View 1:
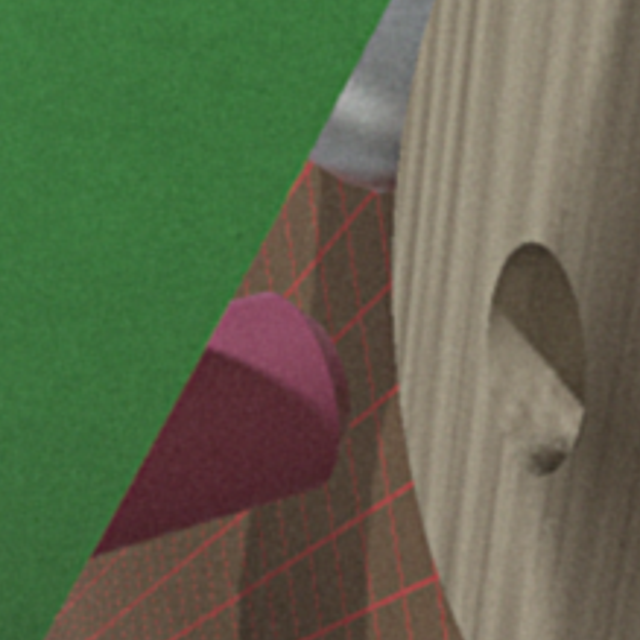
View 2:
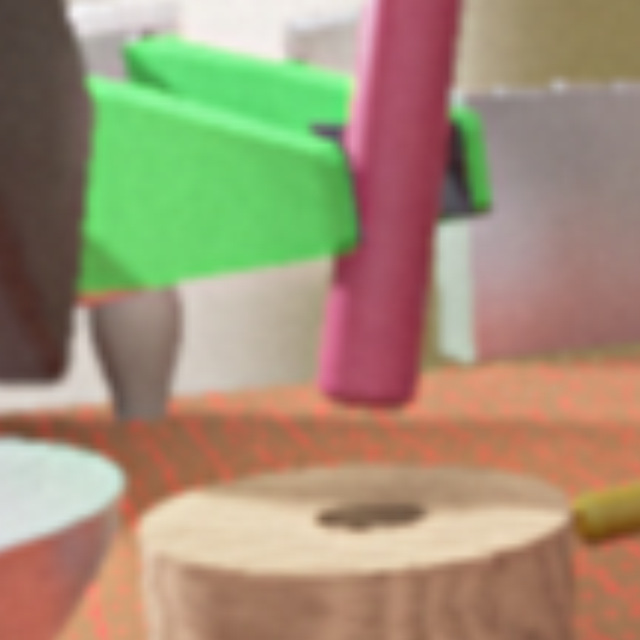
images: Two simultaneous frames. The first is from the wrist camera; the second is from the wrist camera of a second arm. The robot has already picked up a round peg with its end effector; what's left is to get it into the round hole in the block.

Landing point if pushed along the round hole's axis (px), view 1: (532, 360)
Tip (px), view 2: (365, 408)
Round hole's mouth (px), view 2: (370, 517)
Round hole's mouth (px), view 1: (533, 360)
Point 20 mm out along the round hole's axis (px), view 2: (363, 368)
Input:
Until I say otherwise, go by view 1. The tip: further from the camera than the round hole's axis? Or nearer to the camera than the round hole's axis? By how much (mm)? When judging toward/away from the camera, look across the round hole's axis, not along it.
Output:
Further, 0.2 mm
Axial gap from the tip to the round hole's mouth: 14.7 mm
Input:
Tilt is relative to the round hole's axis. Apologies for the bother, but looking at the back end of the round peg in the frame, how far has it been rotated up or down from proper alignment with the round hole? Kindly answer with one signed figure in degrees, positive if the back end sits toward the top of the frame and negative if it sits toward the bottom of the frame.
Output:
-10°
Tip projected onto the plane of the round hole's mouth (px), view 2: (371, 517)
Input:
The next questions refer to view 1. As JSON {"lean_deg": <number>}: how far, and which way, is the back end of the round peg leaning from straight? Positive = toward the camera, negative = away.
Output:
{"lean_deg": 8}
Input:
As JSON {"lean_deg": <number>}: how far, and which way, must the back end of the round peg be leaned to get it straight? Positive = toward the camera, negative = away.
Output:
{"lean_deg": -8}
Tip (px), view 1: (315, 384)
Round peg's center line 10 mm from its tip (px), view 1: (175, 425)
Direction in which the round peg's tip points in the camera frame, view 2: [-0.12, 0.99, 0.01]
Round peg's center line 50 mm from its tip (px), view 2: (410, 29)
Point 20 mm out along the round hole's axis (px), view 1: (236, 391)
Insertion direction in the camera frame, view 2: [0.05, 0.99, 0.15]
